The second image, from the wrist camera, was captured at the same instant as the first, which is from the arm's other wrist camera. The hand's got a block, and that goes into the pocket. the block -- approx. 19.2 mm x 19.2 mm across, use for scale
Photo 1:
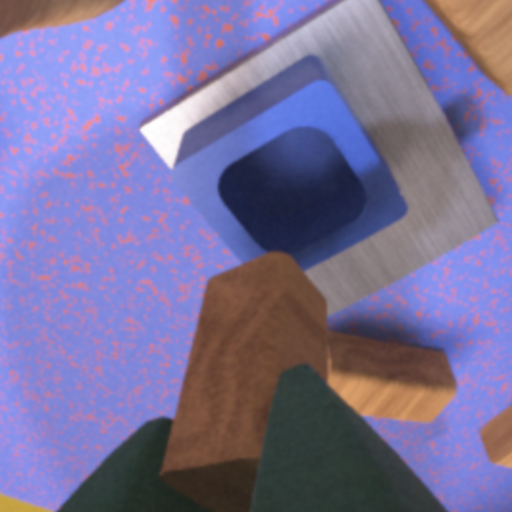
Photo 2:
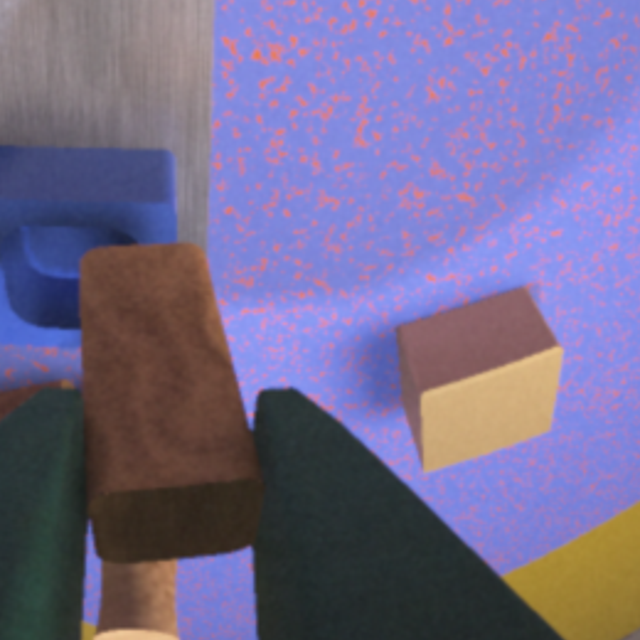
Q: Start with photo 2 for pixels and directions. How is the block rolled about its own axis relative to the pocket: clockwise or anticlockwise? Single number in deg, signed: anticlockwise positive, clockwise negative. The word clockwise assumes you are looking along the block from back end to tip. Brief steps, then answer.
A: Across its tip, its midline runs from (82, 294) to (204, 286)
Matched to the pocket, that would run from (82, 294) to (204, 286)
So it's rolled about 0°
=> 0
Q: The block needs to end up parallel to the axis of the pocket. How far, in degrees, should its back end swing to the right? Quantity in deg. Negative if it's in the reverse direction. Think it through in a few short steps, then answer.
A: Tip at (143, 291)
30 mm back along its center line: (164, 443)
If it were straight, that would be at (137, 445)
The difference has a component of 27.3 px to the right
At about 8.07 px/mm, that's 27.3 / 8.07 = 3.4 mm
Its back end leans asin(3.4 / 30) = 7° that way, so its tip points to the left
=> -7
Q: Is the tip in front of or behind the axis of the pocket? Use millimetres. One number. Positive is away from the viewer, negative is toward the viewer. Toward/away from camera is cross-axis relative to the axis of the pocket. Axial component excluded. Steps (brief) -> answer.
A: Photo 2: tip at (143, 291), pocket at (74, 281)
Photo 1: tip at (266, 296), pocket at (293, 194)
Let g be the gap along the axis, d the offset away from photo 2's camera, and s the offset to the right in photo 2
s ≈ 11.8 mm
In photo 2 it looks -0.4 mm out along the axis: 0.68 g + 0.73 d - 0.05 s = -0.4
In photo 1 it looks 19.5 mm out along the axis: 0.51 g - 0.82 d + 0.27 s = 19.5
Solving: g = 13.0 mm, d = -11.8 mm
=> -11.8
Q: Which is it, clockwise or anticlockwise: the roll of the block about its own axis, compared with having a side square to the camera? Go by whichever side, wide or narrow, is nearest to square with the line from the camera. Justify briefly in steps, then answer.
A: Across its tip, its midline runs from (82, 294) to (204, 286)
Square to the camera, that would run from (82, 297) to (204, 283)
So it's rolled about 4° clockwise
=> Clockwise
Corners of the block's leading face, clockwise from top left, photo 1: (198, 281), (282, 246), (333, 308), (253, 338)
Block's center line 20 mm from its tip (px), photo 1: (258, 376)
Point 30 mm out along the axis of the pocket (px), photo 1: (305, 291)
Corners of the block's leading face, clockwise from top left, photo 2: (78, 247), (206, 240), (203, 327), (86, 335)
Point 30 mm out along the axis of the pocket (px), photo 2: (52, 410)
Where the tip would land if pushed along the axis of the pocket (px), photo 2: (146, 240)
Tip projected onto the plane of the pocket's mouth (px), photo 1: (265, 257)
